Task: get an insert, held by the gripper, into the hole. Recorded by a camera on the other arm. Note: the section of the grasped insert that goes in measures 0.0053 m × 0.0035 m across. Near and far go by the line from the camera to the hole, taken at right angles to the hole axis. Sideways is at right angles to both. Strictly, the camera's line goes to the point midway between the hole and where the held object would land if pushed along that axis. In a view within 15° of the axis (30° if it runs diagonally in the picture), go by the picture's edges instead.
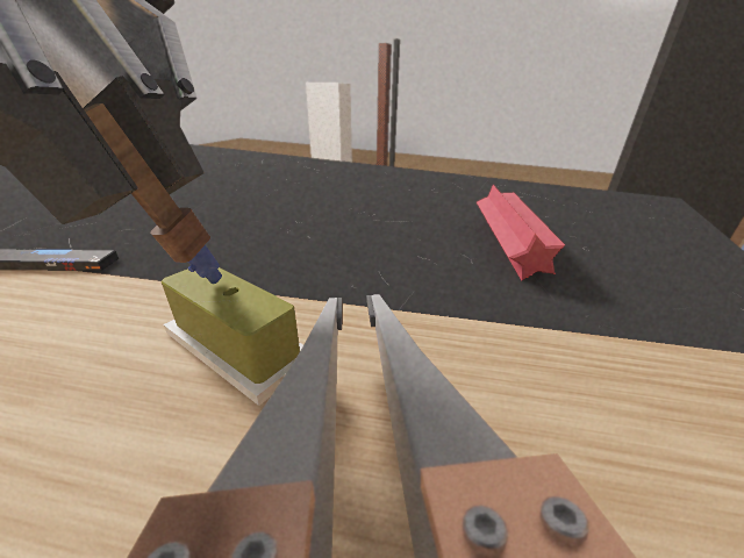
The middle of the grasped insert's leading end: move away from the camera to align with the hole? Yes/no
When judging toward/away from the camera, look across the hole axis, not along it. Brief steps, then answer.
Lower end at [216, 279], hole at [230, 291]
Gap along the axis ≈ 2.3 mm
Pushed straight in, it lands at [217, 284]
Its miss has a component of 9.8 px away from the camera
Scale that way ≈ 1.29 px/mm
Offset = 9.8 / 1.29 = 7.6 mm
Answer: no

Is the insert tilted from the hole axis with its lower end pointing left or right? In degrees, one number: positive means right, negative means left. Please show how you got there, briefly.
Lower end at [216, 279]
50 mm back along its center line: [120, 155]
If it were straight, that would be at [179, 137]
The difference has a component of 60.4 px left
At about 4.04 px/mm, that's 60.4 / 4.04 = 15.0 mm
Its upper end leans asin(15.0 / 50) = 17° that way, so its lower end points right
Answer: 17

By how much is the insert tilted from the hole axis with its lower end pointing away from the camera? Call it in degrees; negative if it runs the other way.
9

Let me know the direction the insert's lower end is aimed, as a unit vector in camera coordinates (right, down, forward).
[0.18, 0.67, 0.72]

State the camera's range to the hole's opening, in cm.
13.4 cm
